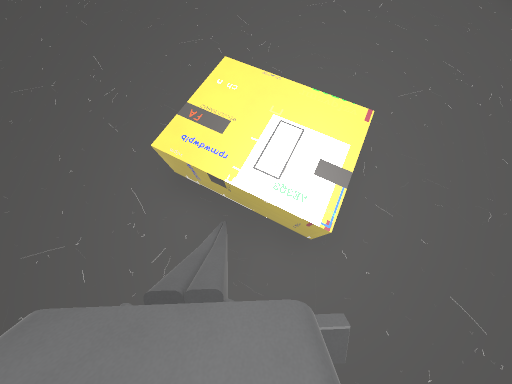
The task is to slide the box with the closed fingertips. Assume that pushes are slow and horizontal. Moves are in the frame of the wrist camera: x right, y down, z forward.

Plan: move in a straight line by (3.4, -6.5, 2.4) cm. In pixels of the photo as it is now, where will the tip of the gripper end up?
(260, 160)

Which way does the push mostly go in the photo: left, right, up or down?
up

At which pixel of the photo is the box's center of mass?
(266, 143)

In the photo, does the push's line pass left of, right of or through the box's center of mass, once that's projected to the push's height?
Through it

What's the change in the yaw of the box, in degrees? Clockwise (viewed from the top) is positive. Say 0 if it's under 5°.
0

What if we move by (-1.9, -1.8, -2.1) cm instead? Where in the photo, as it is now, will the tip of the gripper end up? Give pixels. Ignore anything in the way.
(195, 210)
